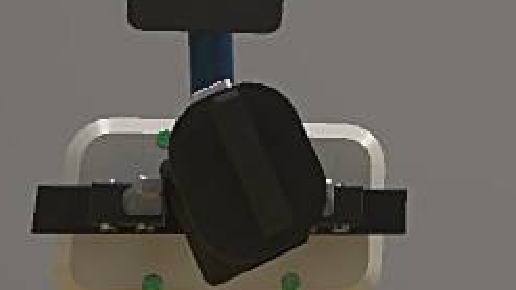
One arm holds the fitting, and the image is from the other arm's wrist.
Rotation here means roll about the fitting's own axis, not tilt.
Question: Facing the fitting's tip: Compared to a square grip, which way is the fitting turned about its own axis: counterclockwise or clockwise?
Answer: counterclockwise
